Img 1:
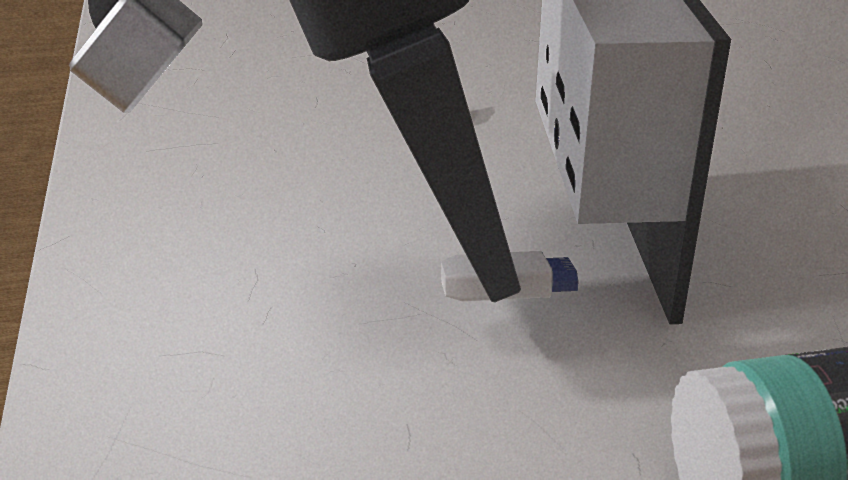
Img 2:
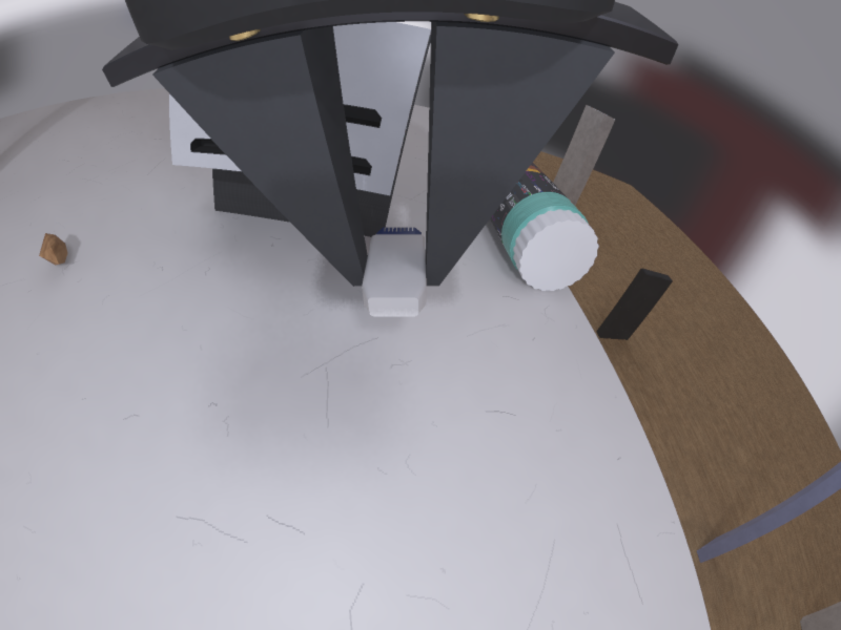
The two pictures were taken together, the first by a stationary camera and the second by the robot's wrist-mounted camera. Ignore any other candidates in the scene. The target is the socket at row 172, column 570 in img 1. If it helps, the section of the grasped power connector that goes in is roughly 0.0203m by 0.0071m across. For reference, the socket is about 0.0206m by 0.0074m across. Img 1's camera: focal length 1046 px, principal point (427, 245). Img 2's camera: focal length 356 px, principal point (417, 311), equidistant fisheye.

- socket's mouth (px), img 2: (347, 163)
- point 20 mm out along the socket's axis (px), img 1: (519, 173)
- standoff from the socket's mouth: 0.20 cm
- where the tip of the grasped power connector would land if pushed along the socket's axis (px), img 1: (577, 272)
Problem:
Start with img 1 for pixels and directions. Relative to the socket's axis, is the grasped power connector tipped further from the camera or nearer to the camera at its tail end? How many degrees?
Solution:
nearer, 1.4°
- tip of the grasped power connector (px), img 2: (399, 233)
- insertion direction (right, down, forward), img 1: [1.00, -0.03, 0.05]
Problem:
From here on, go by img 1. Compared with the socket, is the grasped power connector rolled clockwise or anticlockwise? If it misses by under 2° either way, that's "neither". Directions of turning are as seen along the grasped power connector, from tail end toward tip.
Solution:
anticlockwise
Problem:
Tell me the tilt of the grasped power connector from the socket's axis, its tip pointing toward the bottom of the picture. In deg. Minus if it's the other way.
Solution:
-1.0
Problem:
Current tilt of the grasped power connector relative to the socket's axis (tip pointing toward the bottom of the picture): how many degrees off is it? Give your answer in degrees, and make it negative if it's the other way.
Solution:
-1.0
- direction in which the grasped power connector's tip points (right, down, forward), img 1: [1.00, -0.05, 0.08]
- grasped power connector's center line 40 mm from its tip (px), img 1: (467, 277)
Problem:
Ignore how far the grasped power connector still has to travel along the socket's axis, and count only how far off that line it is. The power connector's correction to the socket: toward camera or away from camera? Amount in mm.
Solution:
Away from camera, 9.1 mm.
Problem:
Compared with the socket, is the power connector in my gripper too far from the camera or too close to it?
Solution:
It's too close to the camera.
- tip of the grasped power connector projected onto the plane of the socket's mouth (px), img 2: (399, 231)
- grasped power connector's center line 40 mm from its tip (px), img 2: (394, 290)
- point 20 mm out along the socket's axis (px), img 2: (337, 181)
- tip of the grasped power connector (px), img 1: (572, 272)
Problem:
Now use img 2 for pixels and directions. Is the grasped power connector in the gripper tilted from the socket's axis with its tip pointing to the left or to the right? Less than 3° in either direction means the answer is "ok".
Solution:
ok
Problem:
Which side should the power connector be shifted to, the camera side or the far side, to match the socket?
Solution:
The camera side, 24.6 mm.
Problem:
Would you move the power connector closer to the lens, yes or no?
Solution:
Yes
